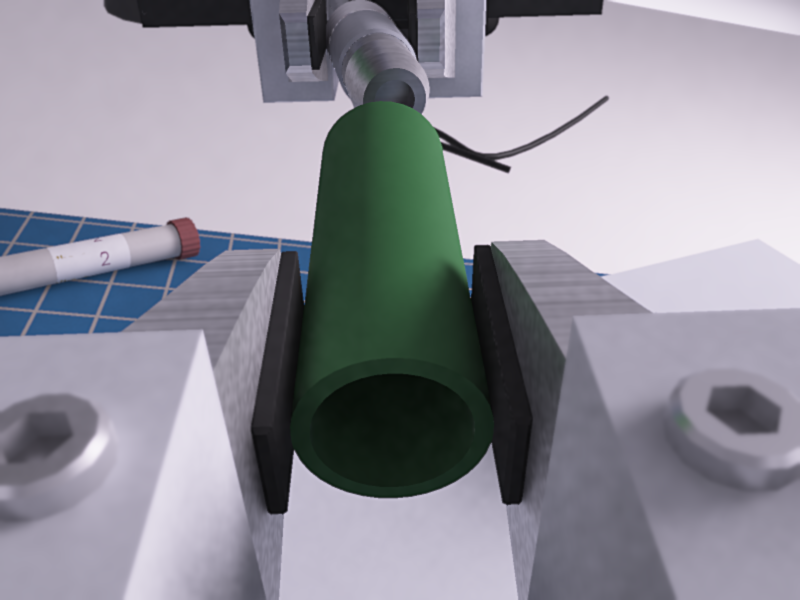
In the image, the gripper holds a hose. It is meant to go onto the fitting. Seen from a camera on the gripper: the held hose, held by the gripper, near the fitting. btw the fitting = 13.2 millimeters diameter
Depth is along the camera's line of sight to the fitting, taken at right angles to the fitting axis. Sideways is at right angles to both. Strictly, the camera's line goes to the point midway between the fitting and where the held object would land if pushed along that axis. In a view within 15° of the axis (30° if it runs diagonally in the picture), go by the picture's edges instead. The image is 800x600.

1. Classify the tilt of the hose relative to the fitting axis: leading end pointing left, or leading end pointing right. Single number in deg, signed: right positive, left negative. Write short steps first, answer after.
Leading end at (382, 158)
50 mm back along its center line: (392, 422)
If it were straight, that would be at (476, 382)
The difference has a component of 94.2 px left
At about 11.98 px/mm, that's 94.2 / 11.98 = 7.9 mm
Its back end leans asin(7.9 / 50) = 9° that way, so its leading end points right
Final answer: +9
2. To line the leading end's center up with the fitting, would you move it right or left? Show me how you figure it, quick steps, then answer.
Leading end at (382, 158), fitting at (394, 100)
Gap along the axis ≈ 19.3 mm
Pushed straight on, it lands at (364, 114)
Its miss has a component of 33.5 px left
Scale that way ≈ 6.22 px/mm
Offset = 33.5 / 6.22 = 5.4 mm
Final answer: Right
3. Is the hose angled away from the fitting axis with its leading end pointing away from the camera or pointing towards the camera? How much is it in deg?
Towards, 1°
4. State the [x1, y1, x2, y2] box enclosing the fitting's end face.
[363, 68, 425, 131]
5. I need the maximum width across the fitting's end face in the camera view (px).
65 px
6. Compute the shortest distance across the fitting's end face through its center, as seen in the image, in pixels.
61 px
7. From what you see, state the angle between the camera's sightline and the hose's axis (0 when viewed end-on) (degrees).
26°
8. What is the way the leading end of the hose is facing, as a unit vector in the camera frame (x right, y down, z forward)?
[-0.04, -0.60, 0.80]
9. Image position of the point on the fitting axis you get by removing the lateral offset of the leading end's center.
(417, 142)
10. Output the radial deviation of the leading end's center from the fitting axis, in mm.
5.4 mm
